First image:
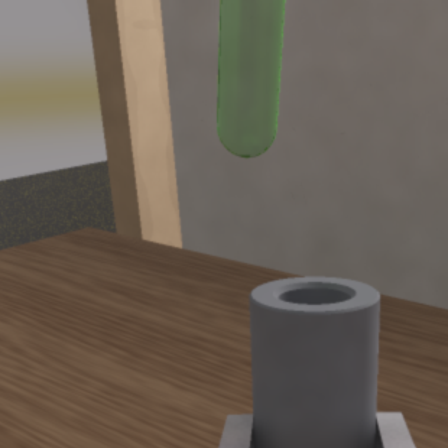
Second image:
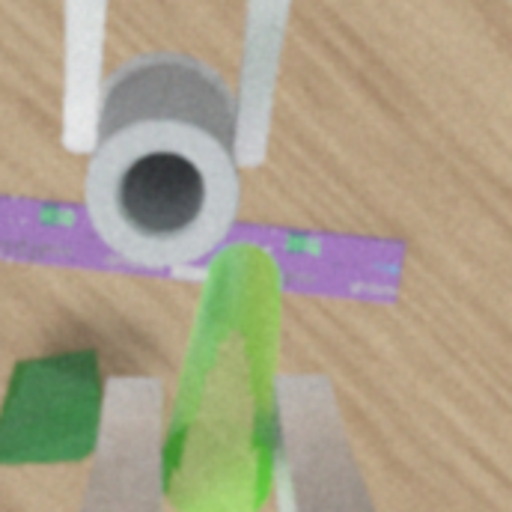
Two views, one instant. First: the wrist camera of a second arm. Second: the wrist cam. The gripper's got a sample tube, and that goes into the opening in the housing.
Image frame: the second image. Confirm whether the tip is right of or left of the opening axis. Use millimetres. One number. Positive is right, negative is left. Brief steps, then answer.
Tip at (244, 272), opening at (163, 193)
Gap along the axis ≈ 21.5 mm
Pushed straight in, it lands at (237, 221)
Its miss has a component of 72.8 px right
Scale that way ≈ 7.1 px/mm
Offset = 72.8 / 7.1 = 10.3 mm
Answer: +10.3
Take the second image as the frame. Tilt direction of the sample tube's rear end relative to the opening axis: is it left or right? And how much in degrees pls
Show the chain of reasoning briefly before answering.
Tip at (244, 272)
50 mm back along its center line: (229, 380)
If it were straight, that would be at (267, 442)
The difference has a component of 34.7 px left
At about 10.19 px/mm, that's 34.7 / 10.19 = 3.4 mm
Its rear end leans asin(3.4 / 50) = 4° that way, so its tip points right
Answer: left, 4 deg
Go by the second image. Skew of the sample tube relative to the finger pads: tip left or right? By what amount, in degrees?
right, 4 deg
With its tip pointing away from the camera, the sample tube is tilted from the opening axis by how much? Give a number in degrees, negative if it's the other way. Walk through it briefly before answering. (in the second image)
If it were straight, the sample tube would be seen about 20° from end-on
It's seen about 12° from end-on
Its rear end leans 20 - 12 = 8° toward the camera, so its tip points away from the camera
Answer: +8
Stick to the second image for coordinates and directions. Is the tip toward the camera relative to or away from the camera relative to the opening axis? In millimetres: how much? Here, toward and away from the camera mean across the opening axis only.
away, 4.7 mm
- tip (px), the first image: (245, 156)
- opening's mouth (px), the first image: (314, 292)
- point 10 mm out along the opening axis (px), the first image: (314, 232)
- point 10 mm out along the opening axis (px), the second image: (162, 215)
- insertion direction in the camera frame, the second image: [0.01, -0.35, 0.94]
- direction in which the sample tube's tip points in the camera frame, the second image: [0.09, -0.22, 0.97]
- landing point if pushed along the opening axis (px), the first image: (249, 288)
